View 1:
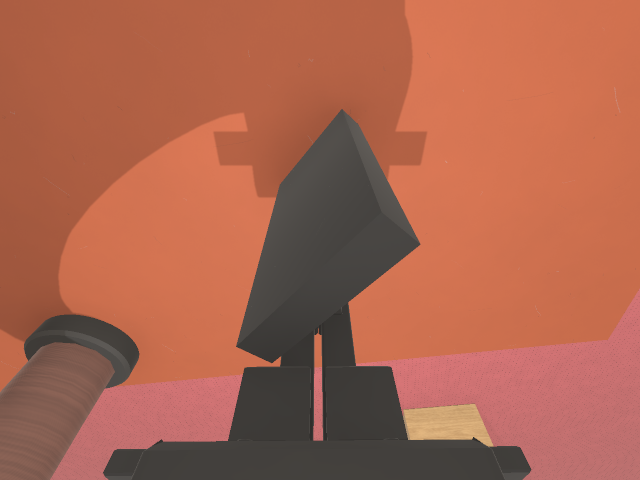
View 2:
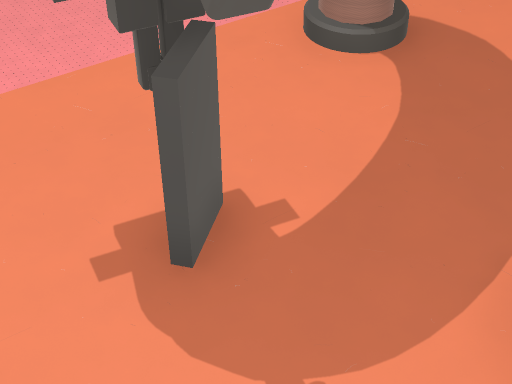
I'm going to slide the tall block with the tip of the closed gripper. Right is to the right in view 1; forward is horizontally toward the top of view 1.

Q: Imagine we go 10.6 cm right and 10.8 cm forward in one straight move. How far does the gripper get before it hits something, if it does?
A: About 0.6 cm
